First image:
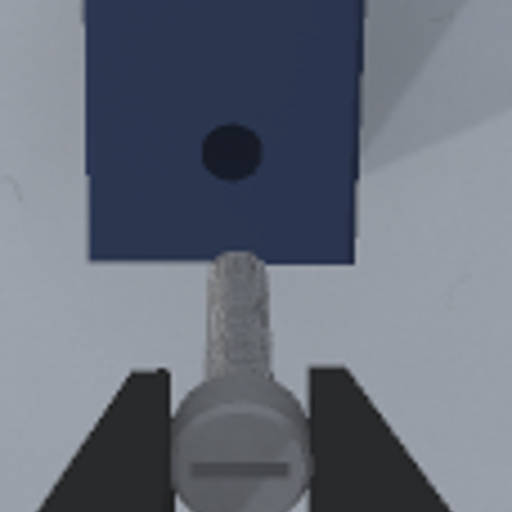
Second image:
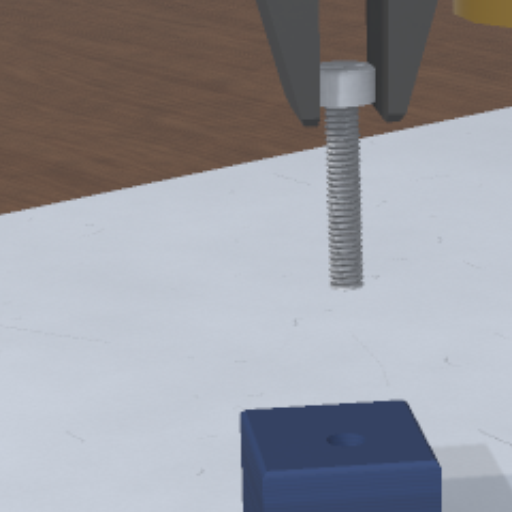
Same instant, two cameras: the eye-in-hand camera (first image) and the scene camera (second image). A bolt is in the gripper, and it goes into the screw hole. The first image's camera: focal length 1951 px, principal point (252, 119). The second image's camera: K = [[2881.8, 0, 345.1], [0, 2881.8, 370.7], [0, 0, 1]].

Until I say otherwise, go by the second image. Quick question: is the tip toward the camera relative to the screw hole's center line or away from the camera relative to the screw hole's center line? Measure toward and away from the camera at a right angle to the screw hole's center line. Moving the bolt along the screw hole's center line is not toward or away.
Toward
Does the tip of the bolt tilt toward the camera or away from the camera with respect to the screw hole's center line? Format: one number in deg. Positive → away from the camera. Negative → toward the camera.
-2
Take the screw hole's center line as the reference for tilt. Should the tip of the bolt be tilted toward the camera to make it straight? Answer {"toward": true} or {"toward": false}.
{"toward": false}
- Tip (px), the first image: (237, 277)
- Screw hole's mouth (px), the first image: (232, 152)
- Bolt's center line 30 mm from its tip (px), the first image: (240, 459)
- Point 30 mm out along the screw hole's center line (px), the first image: (234, 301)
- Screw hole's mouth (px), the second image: (345, 439)
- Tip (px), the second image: (346, 286)
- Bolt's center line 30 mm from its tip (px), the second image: (340, 76)
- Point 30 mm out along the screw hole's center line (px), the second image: (342, 238)
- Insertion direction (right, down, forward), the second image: [0.02, 0.95, 0.31]
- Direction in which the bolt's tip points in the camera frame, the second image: [0.03, 0.96, 0.27]
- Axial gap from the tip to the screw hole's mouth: 23 mm
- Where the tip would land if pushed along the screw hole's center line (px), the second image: (349, 442)
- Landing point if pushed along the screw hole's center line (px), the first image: (235, 165)
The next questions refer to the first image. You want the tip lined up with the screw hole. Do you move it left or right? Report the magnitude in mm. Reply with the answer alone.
0 mm
